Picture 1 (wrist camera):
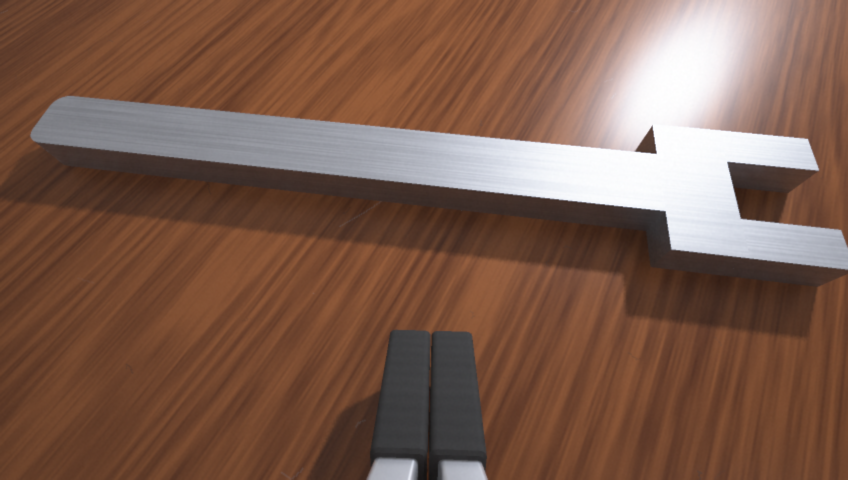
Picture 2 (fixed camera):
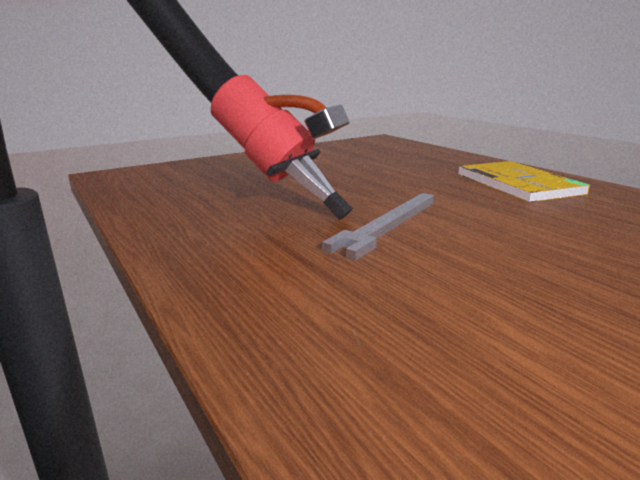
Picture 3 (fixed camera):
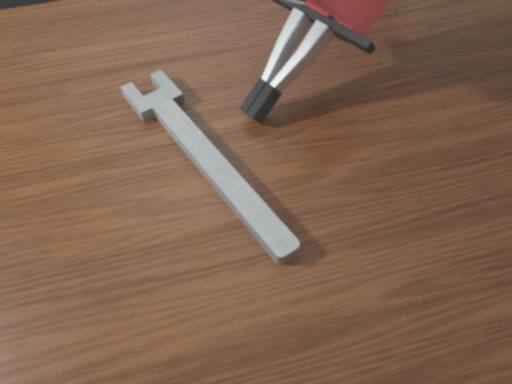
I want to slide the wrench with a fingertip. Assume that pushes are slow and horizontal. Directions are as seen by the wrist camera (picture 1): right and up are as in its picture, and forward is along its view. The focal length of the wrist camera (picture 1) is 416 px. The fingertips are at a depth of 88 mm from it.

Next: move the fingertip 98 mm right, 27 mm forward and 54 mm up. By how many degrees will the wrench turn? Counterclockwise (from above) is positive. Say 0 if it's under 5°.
20

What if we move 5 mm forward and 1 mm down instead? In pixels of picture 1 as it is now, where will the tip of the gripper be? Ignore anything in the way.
(430, 356)

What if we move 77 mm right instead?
(792, 357)

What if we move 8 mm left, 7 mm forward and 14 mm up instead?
(396, 286)
